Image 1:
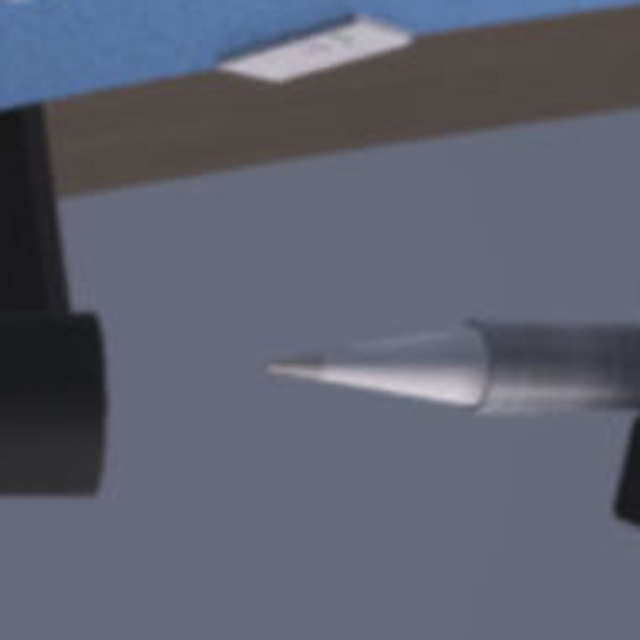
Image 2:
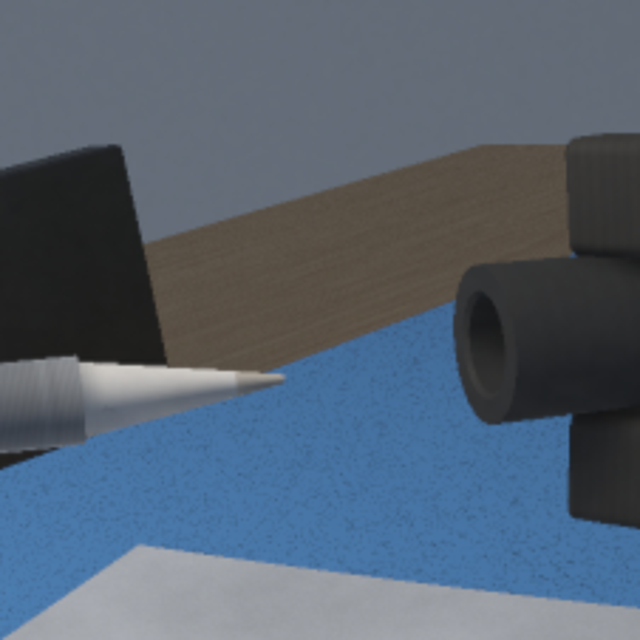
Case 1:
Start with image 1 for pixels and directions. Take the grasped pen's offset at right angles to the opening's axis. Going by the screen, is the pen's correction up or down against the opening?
The correction is down on the screen.

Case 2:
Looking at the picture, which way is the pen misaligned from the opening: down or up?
Up

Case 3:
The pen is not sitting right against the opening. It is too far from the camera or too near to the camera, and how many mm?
Too far from the camera, by 10.0 mm.

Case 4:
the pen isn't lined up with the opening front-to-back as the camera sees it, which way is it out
back, away from the camera
